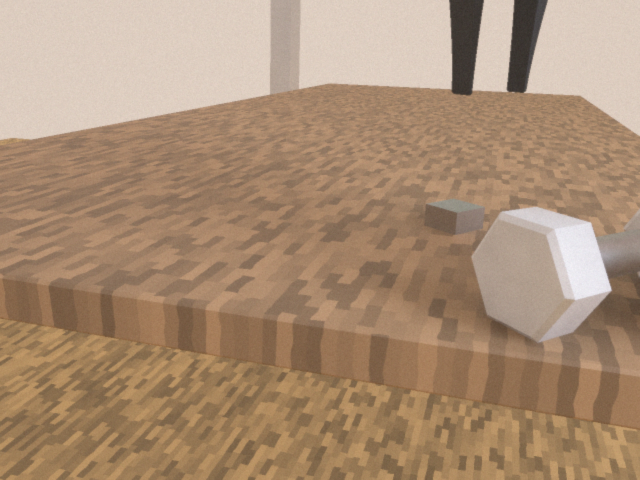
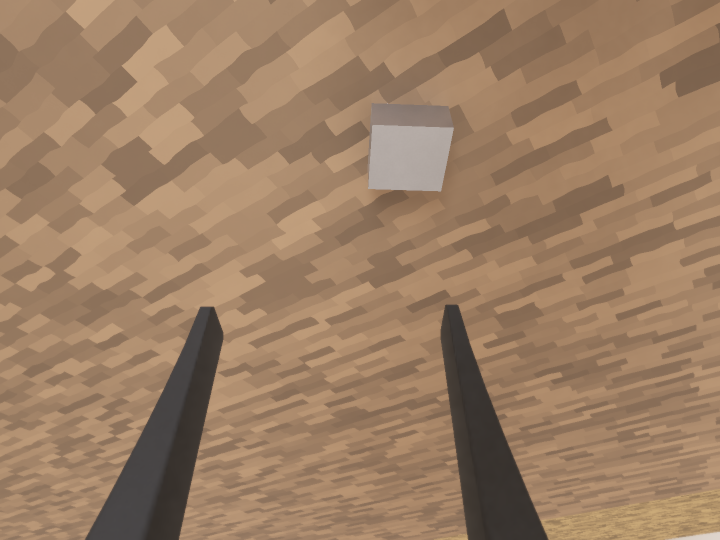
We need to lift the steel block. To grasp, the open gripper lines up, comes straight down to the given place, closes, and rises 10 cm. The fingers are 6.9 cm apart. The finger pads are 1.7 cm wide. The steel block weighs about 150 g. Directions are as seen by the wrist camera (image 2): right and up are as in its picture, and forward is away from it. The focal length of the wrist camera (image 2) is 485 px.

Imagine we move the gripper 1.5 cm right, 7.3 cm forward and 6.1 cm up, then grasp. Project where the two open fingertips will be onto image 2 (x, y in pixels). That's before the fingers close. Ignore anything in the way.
[297, 170] and [447, 169]

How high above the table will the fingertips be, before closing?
0.9 cm

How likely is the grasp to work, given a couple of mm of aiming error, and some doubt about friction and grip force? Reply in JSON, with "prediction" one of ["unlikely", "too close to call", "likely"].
{"prediction": "likely"}

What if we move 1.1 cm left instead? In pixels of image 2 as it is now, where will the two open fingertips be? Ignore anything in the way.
[183, 320] and [407, 318]

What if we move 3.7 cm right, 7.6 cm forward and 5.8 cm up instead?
[345, 177] and [494, 176]

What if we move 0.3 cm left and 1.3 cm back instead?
[194, 324] and [439, 323]

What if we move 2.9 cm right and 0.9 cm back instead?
[309, 323] and [547, 321]

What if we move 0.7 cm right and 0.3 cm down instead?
[240, 330] and [464, 329]

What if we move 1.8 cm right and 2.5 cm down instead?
[277, 402] and [501, 400]

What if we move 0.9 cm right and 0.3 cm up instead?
[247, 311] and [470, 309]

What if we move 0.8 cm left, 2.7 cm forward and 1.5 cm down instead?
[218, 353] and [408, 351]
